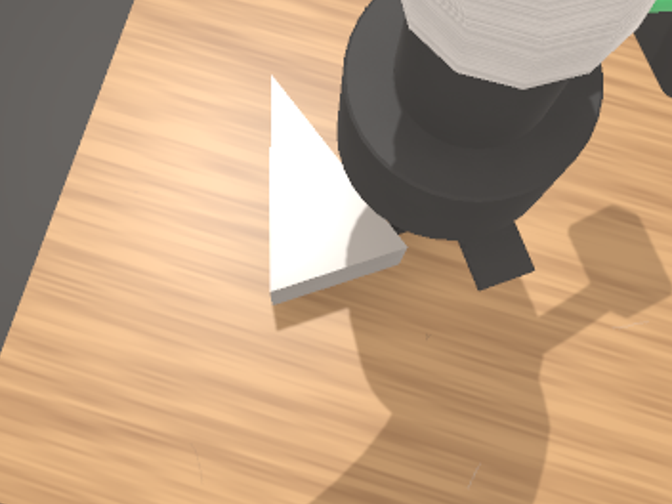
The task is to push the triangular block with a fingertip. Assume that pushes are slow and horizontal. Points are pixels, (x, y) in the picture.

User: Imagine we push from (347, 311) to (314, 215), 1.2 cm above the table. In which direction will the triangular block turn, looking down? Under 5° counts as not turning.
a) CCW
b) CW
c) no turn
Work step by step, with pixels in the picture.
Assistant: In the picture, it goes mostly up.
The center of mass is at (314, 212).
The push's line passes through the center of mass.
Pushing up, through the center of mass, slides it with almost no turn.
Answer: c
